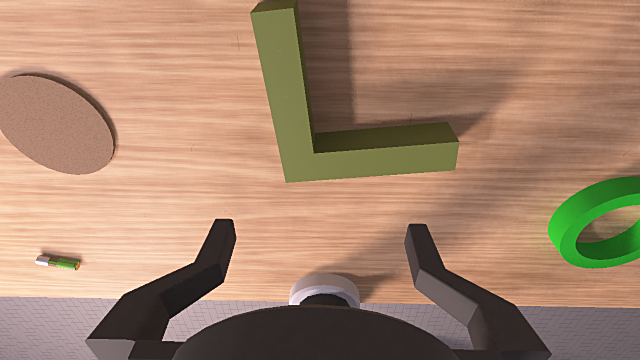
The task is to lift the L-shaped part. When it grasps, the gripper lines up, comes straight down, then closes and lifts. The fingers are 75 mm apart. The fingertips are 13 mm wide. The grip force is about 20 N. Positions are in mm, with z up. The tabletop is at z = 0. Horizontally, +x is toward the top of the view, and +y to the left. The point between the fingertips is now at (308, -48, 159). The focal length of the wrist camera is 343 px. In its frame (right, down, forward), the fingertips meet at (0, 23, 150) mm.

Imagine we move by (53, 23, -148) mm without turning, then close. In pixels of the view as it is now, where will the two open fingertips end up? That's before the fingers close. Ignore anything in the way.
(237, 20) and (345, 23)

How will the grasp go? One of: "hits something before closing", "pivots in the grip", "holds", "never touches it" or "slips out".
holds
